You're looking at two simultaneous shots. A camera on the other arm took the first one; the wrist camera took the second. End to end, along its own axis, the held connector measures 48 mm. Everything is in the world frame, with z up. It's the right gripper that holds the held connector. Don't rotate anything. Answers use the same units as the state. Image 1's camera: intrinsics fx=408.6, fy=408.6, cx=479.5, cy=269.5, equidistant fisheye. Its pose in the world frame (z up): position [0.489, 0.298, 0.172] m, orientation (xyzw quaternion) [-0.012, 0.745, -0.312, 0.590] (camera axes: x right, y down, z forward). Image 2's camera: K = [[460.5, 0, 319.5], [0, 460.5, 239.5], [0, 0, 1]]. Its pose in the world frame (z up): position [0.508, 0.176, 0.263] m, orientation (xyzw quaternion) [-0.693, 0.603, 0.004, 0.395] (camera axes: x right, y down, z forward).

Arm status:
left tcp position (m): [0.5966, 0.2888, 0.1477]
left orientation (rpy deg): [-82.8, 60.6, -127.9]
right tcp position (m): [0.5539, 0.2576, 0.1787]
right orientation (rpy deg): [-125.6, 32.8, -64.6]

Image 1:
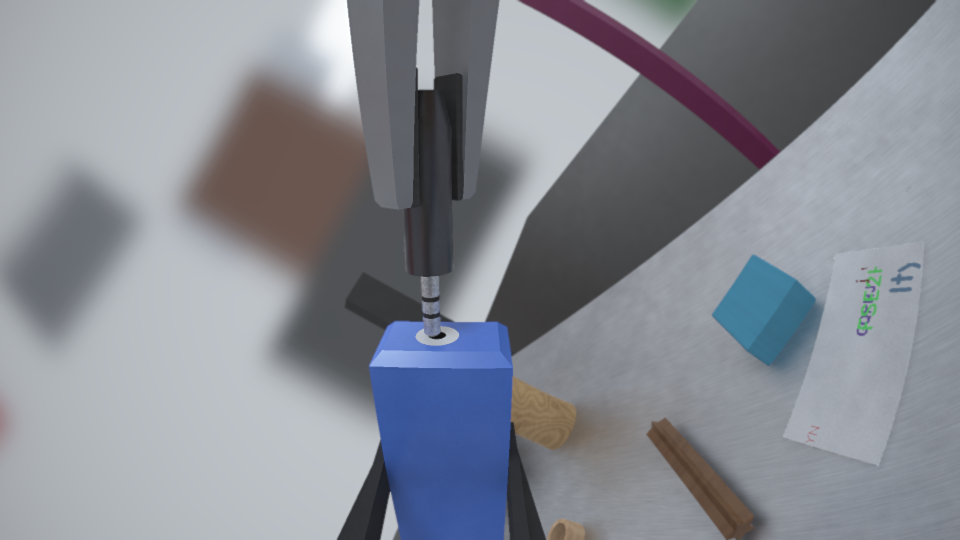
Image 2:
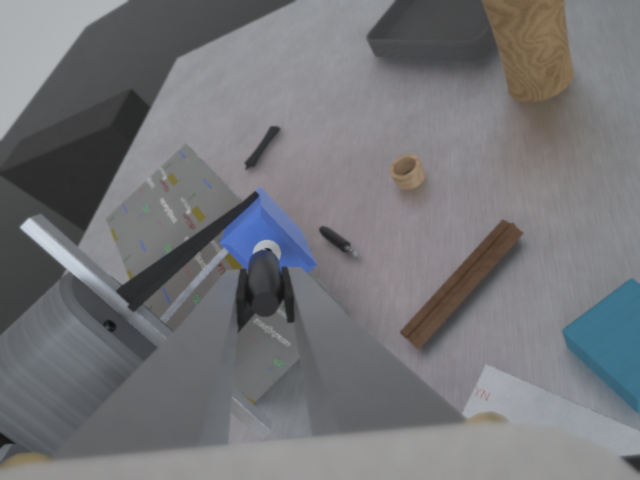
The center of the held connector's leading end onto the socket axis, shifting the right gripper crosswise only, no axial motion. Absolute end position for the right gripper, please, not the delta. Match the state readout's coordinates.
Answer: [0.5542, 0.2567, 0.1780]
